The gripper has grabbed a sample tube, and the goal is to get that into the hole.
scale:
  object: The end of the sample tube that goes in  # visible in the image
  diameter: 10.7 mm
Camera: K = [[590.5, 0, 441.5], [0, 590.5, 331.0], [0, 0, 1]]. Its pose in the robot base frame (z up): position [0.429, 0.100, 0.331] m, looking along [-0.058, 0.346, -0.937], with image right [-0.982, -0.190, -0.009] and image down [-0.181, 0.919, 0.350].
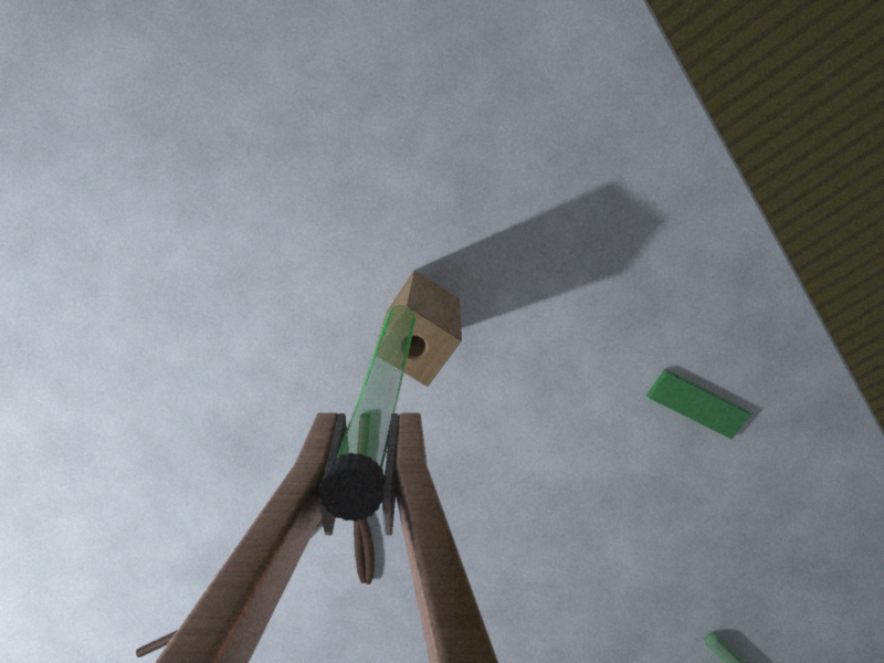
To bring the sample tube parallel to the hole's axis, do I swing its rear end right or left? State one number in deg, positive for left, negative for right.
-1
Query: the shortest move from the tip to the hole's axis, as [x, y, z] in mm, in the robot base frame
[-7.8, 33.6, 0.0]
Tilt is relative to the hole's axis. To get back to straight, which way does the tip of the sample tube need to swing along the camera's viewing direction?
Away from the camera
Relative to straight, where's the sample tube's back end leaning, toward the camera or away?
It's leaning away from the camera.
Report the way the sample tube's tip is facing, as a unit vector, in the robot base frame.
[-0.02, -0.03, -1.00]
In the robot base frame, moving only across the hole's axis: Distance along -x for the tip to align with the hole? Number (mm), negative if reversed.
8
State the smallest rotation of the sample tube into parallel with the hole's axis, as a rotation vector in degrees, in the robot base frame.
[2, -1, 0]
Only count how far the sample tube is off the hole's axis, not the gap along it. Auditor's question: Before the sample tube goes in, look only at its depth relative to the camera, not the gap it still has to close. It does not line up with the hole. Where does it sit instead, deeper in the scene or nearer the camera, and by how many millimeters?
Nearer the camera, 34 mm
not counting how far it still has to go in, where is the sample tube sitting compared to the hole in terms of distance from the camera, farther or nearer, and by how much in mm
nearer, 34 mm
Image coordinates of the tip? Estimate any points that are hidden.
[401, 318]
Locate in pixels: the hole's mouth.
[414, 346]
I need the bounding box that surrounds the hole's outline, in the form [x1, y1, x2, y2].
[402, 335, 426, 357]
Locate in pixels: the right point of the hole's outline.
[425, 348]
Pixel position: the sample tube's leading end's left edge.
[388, 315]
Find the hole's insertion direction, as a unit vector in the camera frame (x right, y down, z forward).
[0.01, -0.35, 0.94]
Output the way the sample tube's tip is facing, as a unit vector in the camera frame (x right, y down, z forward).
[0.04, -0.37, 0.93]
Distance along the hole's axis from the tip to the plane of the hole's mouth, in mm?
57 mm
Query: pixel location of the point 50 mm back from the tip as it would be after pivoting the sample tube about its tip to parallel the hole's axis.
[388, 374]
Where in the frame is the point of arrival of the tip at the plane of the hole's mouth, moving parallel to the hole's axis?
[410, 277]
